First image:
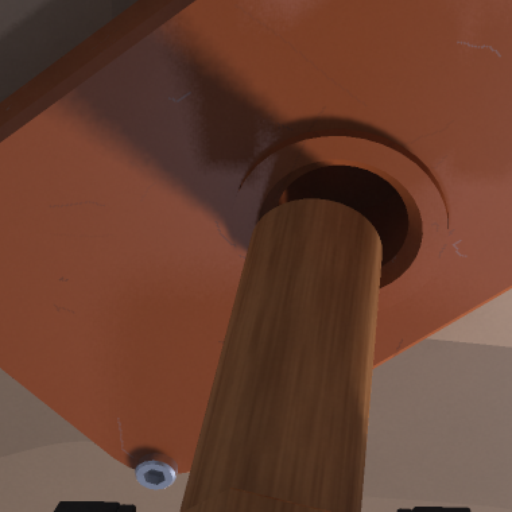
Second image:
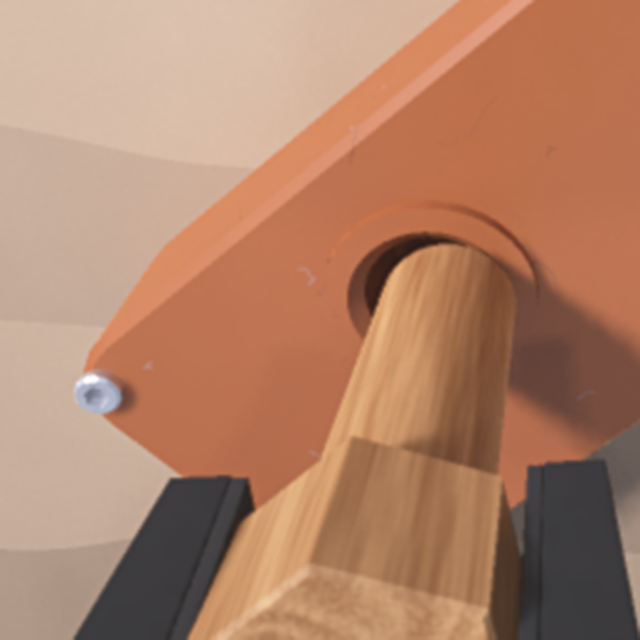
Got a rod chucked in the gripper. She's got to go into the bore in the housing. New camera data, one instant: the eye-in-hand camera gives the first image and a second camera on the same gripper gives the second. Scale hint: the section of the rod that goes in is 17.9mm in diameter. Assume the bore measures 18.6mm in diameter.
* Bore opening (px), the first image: (341, 230)
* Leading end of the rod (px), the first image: (316, 249)
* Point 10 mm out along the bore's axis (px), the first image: (334, 274)
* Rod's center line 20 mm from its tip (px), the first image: (297, 363)
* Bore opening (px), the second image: (430, 302)
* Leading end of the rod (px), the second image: (449, 305)
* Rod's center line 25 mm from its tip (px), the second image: (422, 419)
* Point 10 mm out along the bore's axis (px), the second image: (419, 349)
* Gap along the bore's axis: 3 mm
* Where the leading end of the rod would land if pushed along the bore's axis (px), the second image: (451, 293)
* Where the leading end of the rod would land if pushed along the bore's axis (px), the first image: (318, 238)

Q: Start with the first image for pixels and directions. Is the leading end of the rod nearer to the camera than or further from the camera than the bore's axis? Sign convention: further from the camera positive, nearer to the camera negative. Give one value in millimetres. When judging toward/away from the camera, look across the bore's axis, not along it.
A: 2

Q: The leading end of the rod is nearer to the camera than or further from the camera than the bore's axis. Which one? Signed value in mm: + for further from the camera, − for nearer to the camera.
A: 2

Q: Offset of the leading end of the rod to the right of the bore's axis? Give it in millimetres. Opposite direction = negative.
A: -3

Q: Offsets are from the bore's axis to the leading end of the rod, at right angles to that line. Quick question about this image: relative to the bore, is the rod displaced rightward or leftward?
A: It's displaced leftward.

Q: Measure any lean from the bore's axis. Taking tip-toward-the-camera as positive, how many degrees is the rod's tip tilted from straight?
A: 6 degrees

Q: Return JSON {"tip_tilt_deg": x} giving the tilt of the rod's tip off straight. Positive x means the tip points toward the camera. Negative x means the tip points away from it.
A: {"tip_tilt_deg": 6}
